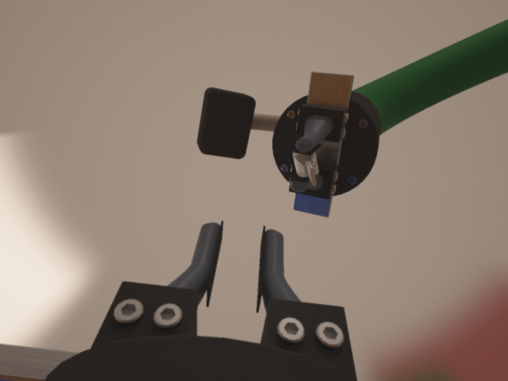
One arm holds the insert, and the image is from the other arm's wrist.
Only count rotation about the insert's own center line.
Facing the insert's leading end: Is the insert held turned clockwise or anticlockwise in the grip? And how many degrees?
anticlockwise, 19°

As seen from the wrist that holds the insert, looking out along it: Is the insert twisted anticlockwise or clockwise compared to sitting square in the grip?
clockwise

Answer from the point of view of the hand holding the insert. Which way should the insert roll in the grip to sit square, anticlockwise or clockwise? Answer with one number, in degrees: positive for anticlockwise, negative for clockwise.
19
